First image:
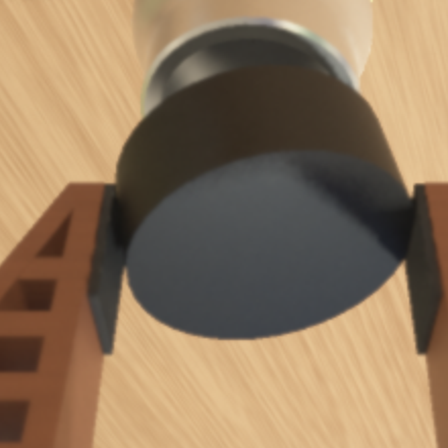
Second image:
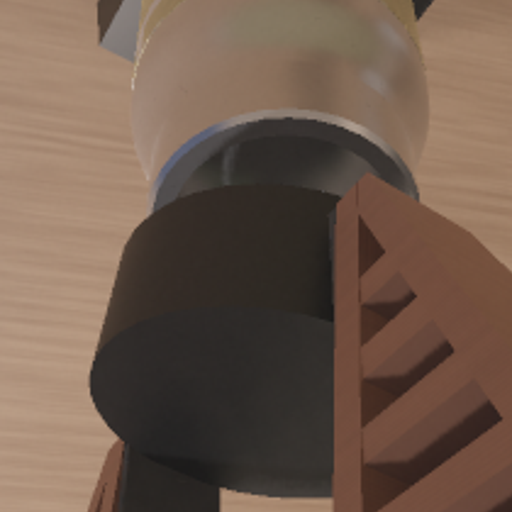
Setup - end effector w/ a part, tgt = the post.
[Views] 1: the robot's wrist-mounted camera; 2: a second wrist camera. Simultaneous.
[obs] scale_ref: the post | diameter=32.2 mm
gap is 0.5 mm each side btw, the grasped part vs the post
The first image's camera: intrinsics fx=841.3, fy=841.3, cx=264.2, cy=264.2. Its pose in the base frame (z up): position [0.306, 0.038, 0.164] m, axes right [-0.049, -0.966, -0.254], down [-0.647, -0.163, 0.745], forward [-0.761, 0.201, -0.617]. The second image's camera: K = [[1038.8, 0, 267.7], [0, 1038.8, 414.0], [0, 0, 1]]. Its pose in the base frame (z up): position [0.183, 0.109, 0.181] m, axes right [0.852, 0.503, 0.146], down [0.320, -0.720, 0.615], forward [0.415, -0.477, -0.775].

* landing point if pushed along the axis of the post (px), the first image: [252, 116]
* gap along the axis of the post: 11.7 mm
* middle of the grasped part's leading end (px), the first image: [251, 172]
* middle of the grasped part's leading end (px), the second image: [284, 300]
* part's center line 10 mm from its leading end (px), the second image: [272, 376]
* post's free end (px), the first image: [251, 116]

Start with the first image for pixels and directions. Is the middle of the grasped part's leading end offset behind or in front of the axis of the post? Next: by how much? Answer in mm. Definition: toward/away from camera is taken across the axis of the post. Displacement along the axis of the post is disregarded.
behind, 0.1 mm
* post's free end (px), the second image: [283, 229]
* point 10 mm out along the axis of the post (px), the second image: [285, 289]

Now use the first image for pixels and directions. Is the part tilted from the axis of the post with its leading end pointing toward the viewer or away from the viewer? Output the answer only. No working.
toward

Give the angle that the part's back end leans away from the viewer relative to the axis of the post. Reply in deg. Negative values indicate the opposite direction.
2

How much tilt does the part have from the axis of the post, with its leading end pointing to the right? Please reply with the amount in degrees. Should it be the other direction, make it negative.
-11

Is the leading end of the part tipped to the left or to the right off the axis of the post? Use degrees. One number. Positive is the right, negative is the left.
-11
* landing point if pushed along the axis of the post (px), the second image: [282, 229]
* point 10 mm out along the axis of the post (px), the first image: [250, 163]
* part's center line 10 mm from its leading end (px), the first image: [265, 227]

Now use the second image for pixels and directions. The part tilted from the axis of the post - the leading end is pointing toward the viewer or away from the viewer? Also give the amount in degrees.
toward, 7°

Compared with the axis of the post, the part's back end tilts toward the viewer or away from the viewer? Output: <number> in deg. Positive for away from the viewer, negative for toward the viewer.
7
